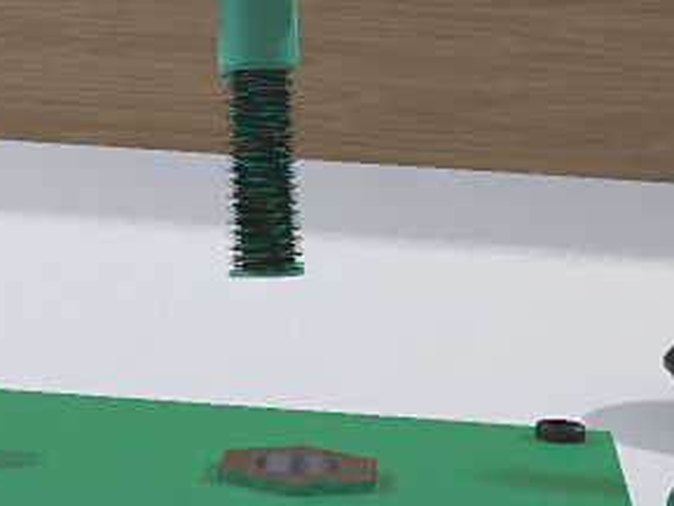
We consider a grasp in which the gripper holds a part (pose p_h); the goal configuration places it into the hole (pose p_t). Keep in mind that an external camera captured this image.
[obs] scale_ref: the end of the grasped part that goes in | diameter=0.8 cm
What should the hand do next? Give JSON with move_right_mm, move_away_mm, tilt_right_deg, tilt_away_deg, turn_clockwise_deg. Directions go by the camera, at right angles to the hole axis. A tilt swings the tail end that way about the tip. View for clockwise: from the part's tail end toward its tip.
{"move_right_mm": 3.9, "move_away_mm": -10.4, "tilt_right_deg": 5, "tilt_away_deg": -5, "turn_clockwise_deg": 0}

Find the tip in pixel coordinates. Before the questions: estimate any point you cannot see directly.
[266, 275]

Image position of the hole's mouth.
[298, 464]

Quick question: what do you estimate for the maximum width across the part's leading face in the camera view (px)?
78 px

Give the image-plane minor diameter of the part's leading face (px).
5 px

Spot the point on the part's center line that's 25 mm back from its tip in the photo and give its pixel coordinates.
[257, 20]

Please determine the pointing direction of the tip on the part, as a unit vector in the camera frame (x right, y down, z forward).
[0.04, 1.00, 0.00]

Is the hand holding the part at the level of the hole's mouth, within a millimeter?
No

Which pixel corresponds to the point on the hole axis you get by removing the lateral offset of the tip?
[306, 293]

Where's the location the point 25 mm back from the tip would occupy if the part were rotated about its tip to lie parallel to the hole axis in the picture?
[278, 20]

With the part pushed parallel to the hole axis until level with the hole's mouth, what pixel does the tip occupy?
[259, 438]
